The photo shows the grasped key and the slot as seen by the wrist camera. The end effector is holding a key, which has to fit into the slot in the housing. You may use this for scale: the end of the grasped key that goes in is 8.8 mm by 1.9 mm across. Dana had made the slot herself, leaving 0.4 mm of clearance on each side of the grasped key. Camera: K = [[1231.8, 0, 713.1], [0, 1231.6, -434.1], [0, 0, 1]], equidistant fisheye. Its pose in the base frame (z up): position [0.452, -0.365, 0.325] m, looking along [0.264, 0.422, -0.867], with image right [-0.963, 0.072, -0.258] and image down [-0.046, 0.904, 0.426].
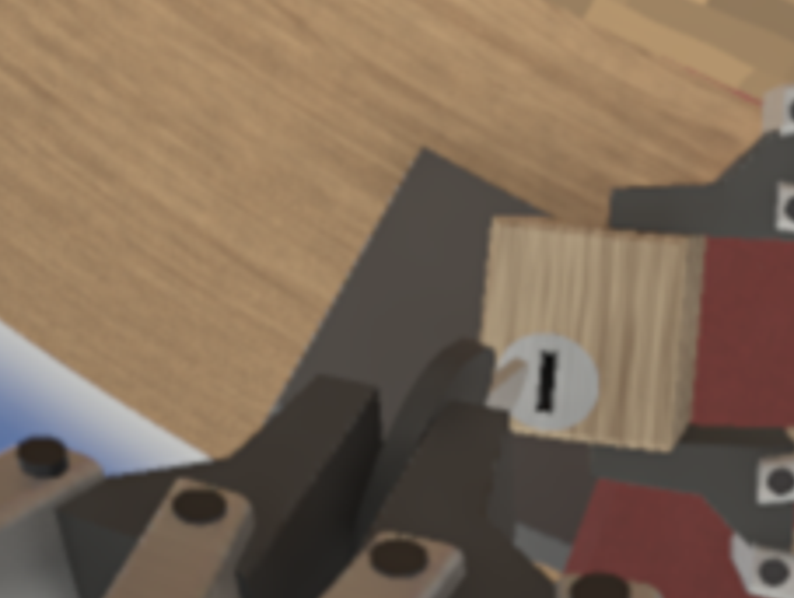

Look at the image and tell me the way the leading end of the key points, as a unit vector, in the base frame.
[0.13, 0.76, -0.63]
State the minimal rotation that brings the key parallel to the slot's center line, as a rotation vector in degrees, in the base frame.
[5, 0, 1]
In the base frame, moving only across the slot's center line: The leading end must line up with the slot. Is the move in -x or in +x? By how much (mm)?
0 mm
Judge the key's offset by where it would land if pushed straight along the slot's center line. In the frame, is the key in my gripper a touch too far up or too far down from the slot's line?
up
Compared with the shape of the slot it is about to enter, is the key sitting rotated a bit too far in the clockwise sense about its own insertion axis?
Yes
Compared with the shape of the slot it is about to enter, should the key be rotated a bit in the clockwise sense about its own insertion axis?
No
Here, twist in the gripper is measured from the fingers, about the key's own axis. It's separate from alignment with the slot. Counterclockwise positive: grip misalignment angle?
-14°
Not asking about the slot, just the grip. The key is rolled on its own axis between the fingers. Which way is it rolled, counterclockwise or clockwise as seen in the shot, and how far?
Clockwise, 14°
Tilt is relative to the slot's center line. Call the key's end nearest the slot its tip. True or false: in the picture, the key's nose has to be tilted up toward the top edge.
False
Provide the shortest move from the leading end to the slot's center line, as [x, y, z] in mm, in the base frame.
[-0.3, 1.3, 1.8]
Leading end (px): (516, 384)
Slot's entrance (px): (547, 382)
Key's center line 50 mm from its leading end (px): (382, 495)
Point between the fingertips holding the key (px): (416, 457)
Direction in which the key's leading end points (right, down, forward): [0.09, 0.41, 0.91]
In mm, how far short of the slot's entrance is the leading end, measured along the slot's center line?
Unclear from nearly end-on: about 7 to 26 mm. A side view would settle it.
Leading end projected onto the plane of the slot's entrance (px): (548, 367)
